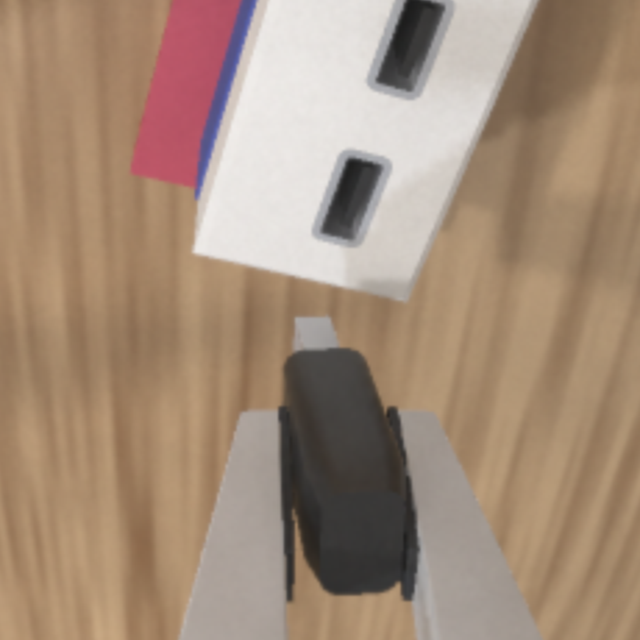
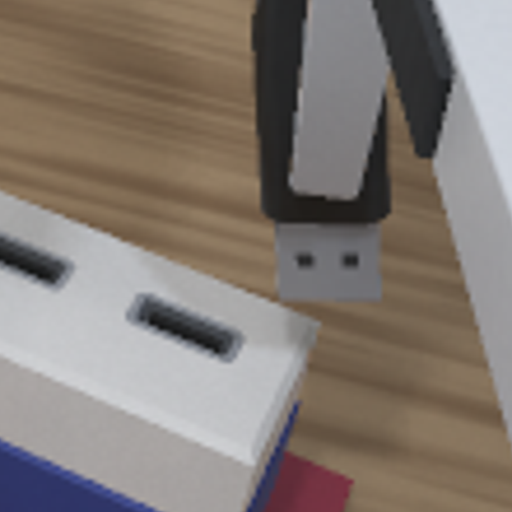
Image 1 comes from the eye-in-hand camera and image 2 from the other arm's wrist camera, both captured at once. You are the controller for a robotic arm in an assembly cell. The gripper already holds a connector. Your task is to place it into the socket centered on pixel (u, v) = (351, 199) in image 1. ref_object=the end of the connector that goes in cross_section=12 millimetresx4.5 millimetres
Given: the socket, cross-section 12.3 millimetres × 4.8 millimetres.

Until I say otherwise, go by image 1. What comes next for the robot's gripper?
Tilt the connector's tail end 7° left and 15° to the far side, pivoting on its leading end. Roll it 15° clockwise, as seen from its tail end. Move the connector 6.0 mm right and 14.4 mm to the near side. Then guide it straight in.
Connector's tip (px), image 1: (311, 359)
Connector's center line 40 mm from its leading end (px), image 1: (359, 535)
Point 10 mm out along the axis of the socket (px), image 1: (354, 245)
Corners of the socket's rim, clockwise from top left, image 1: (347, 155), (384, 164), (354, 241), (319, 232)
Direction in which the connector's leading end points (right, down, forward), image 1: [-0.07, -0.47, 0.88]
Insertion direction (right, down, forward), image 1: [0.03, -0.69, 0.72]
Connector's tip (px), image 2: (329, 292)
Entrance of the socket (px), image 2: (185, 327)
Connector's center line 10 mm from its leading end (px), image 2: (326, 219)
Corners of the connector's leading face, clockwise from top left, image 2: (278, 281), (380, 282), (381, 303), (278, 301)
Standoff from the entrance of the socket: 14.2 mm
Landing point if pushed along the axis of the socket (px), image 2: (301, 381)
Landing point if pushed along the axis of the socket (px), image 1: (309, 290)
